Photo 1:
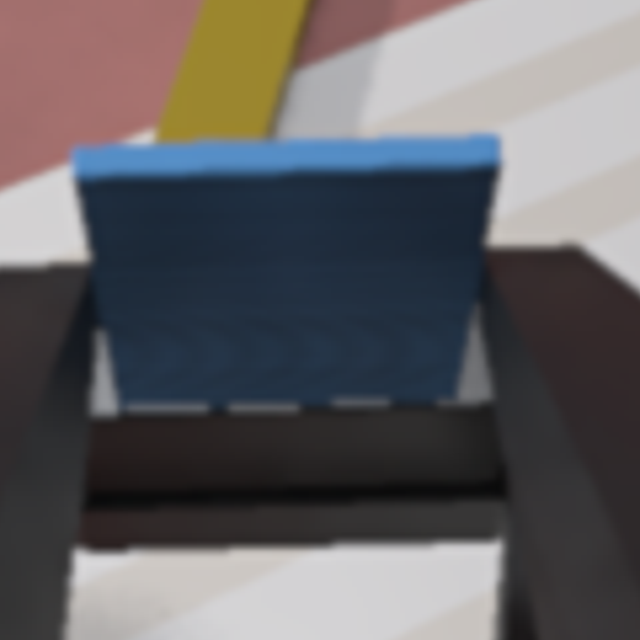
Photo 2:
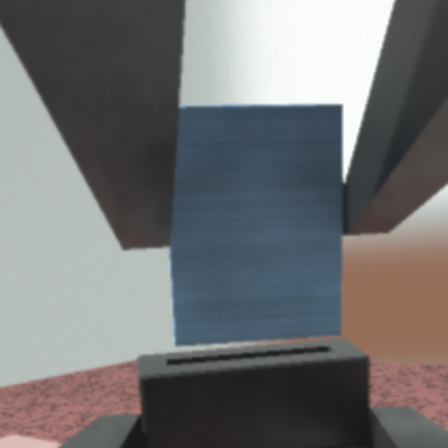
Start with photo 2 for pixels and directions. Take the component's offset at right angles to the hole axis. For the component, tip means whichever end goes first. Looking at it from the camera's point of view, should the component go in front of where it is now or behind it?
behind
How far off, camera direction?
6.6 mm too close to the camera.
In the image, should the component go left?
Yes
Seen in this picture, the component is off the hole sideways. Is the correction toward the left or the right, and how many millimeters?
Toward the left, 1.3 mm
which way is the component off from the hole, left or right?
right
